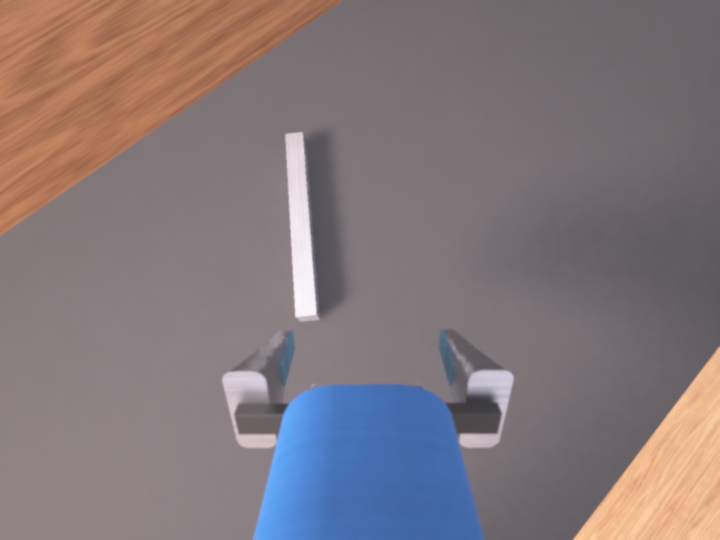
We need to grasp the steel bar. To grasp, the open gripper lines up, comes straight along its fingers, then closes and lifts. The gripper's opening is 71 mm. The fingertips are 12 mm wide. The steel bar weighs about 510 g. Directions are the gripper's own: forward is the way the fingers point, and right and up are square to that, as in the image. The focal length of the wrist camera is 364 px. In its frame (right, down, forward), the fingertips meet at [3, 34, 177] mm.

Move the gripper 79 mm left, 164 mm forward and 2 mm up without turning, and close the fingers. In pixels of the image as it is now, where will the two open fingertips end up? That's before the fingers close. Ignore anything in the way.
[237, 224] and [316, 223]

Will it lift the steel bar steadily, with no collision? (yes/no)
yes
